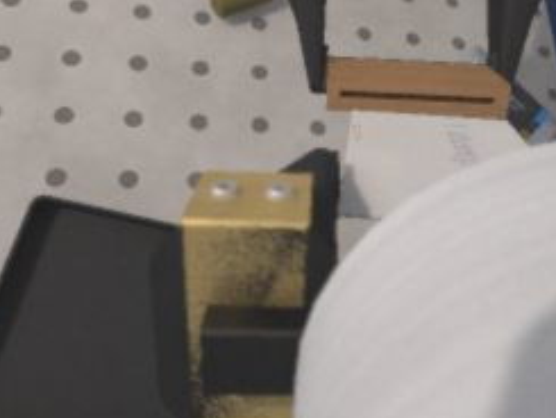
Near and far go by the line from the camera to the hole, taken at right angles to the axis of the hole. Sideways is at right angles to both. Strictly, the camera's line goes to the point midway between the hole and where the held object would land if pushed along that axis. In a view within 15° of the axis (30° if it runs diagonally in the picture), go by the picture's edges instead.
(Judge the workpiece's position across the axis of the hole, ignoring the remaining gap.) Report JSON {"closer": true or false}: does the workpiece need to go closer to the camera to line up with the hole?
{"closer": true}
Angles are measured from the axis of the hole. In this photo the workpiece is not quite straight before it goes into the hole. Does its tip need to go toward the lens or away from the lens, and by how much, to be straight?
Toward the lens, 4°
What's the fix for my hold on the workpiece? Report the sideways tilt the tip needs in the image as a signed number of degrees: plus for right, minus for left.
-2°
